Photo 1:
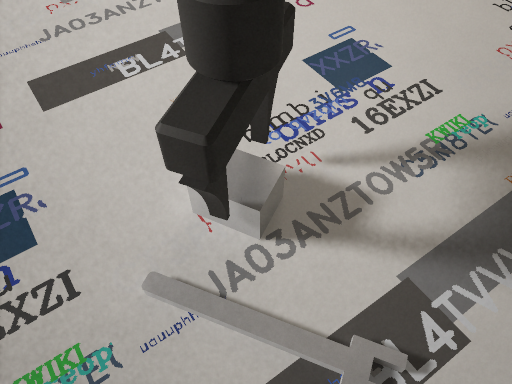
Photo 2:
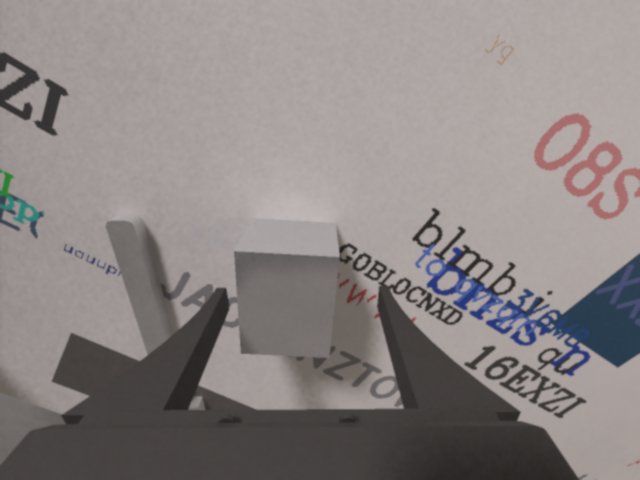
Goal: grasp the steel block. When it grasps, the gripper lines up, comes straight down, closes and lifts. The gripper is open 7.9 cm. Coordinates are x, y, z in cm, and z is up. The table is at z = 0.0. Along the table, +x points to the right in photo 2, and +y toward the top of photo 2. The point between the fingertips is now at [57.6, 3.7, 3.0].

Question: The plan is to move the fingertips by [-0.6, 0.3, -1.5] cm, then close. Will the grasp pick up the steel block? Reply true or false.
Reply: true
